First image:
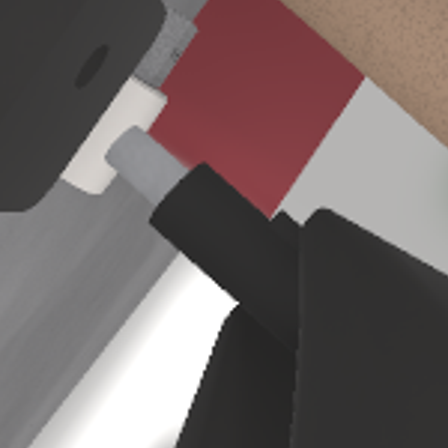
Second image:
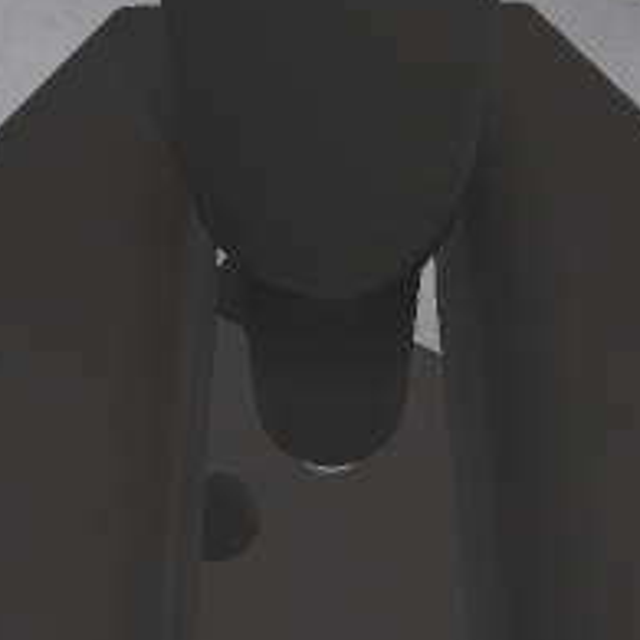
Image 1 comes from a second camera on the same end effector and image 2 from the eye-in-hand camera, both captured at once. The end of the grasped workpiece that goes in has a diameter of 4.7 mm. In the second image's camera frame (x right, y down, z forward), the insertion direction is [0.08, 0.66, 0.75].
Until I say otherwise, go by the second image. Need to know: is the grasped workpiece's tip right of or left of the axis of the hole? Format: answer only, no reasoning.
right
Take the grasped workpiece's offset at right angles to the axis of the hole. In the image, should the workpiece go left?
Yes
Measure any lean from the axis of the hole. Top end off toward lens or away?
toward
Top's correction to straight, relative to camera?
9° away from the camera.
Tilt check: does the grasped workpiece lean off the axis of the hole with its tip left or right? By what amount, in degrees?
left, 2°
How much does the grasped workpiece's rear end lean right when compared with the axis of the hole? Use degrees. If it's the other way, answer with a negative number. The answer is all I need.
+2
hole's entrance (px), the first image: (92, 66)
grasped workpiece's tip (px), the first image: (121, 142)
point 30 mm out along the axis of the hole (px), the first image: (365, 249)
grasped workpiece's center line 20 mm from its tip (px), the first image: (274, 279)
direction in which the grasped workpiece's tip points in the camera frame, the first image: [-0.75, -0.66, 0.06]
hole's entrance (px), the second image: (217, 516)
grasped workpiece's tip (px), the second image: (330, 429)
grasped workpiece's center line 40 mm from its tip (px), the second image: (330, 119)
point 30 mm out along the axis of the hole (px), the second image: (136, 254)
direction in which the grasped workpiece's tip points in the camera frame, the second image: [0.01, 0.55, 0.83]
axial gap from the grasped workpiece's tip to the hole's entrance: 5 mm
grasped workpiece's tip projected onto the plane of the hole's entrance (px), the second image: (336, 467)
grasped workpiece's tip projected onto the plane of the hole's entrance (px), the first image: (78, 114)
